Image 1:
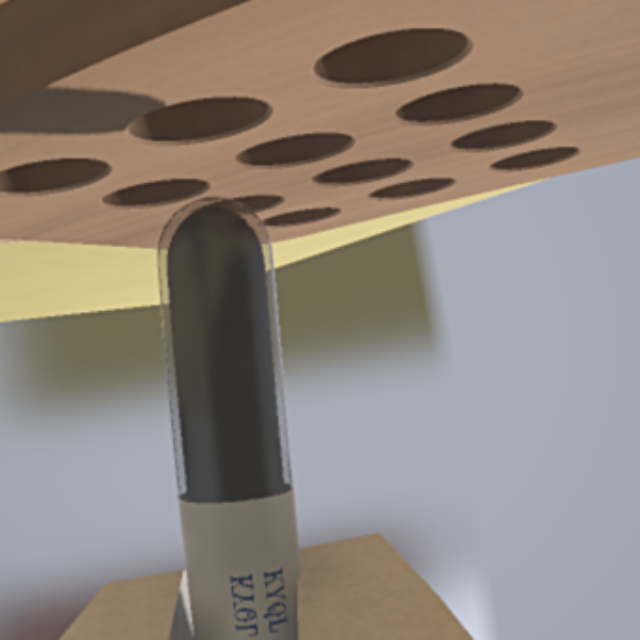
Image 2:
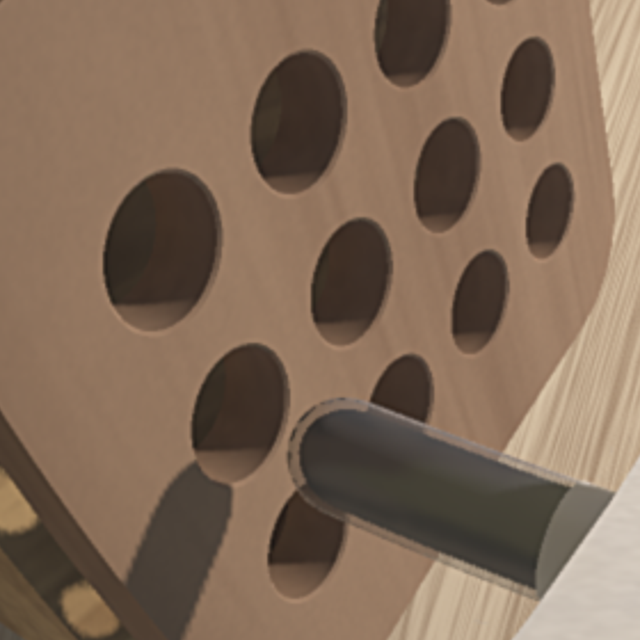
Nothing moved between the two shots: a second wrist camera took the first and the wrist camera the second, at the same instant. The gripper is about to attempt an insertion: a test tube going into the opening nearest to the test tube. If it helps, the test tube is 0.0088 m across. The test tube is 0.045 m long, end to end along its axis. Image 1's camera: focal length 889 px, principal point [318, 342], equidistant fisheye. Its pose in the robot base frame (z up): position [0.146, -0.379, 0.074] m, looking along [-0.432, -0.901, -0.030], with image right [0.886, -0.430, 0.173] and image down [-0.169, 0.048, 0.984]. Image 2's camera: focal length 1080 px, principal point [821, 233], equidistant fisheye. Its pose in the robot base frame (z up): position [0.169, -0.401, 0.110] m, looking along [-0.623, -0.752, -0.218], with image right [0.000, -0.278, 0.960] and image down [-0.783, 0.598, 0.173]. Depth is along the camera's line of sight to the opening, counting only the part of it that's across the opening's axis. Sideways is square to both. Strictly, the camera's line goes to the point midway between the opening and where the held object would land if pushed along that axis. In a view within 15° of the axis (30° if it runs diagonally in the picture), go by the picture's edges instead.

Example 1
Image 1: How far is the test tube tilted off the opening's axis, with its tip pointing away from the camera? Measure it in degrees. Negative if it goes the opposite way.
-2

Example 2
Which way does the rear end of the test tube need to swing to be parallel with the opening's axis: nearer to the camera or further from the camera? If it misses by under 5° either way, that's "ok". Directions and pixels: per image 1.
ok

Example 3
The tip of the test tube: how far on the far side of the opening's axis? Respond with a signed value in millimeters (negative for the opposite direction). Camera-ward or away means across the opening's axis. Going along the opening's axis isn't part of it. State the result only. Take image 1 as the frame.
0.0
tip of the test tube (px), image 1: [210, 198]
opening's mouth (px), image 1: [199, 122]
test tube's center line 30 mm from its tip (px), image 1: [245, 588]
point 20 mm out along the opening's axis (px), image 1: [241, 379]
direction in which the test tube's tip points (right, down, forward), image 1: [-0.09, -1.00, 0.00]
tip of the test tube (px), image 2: [300, 438]
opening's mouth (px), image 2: [242, 416]
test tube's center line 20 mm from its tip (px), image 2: [533, 531]
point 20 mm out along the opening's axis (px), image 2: [453, 489]
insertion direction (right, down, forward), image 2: [-0.96, -0.17, 0.22]
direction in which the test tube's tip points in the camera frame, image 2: [-0.95, -0.25, 0.16]
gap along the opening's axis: 6.1 mm
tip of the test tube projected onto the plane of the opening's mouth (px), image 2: [242, 417]
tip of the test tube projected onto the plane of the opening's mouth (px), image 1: [198, 122]
